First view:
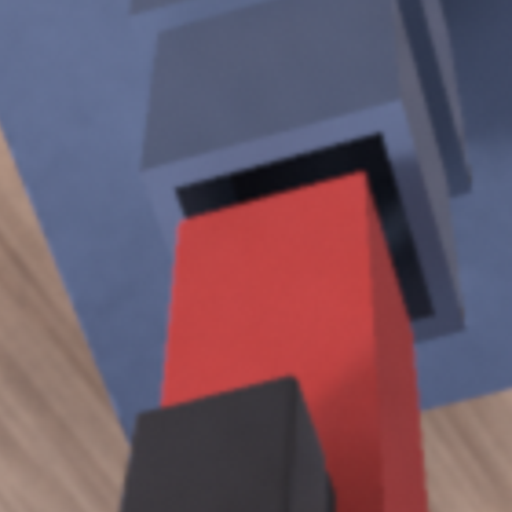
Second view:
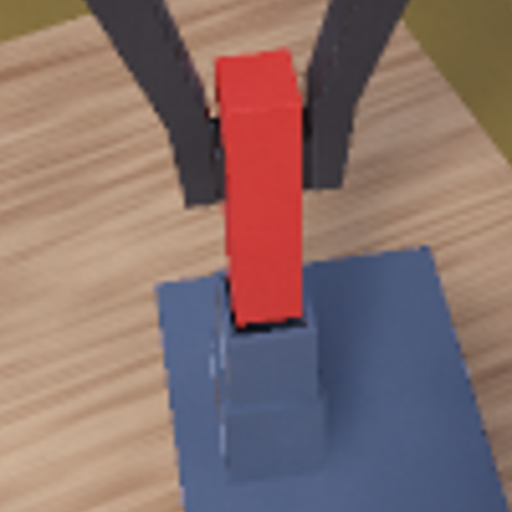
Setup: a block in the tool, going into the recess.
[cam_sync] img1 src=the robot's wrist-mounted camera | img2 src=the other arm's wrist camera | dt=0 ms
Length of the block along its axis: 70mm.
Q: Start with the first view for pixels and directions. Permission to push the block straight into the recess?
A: No. Shift the block 1 mm to the right. Then slide it straight in.

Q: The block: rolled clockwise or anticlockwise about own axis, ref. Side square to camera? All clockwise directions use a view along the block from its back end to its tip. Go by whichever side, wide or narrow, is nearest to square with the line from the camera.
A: Anticlockwise
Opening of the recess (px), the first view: [307, 252]
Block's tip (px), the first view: [297, 277]
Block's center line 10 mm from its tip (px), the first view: [298, 343]
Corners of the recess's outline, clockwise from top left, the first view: [173, 188], [381, 131], [435, 315], [237, 366]
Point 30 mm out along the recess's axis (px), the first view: [310, 467]
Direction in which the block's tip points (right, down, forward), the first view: [0.00, -0.58, 0.81]
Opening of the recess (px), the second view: [264, 301]
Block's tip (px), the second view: [264, 294]
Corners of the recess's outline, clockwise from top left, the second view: [223, 276], [293, 266], [306, 326], [233, 336]
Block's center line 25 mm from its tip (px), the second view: [262, 226]
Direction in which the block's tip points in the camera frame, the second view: [0.05, 0.64, 0.76]
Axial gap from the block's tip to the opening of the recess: 4 mm
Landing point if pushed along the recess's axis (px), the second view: [264, 304]
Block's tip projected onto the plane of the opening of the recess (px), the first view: [297, 254]
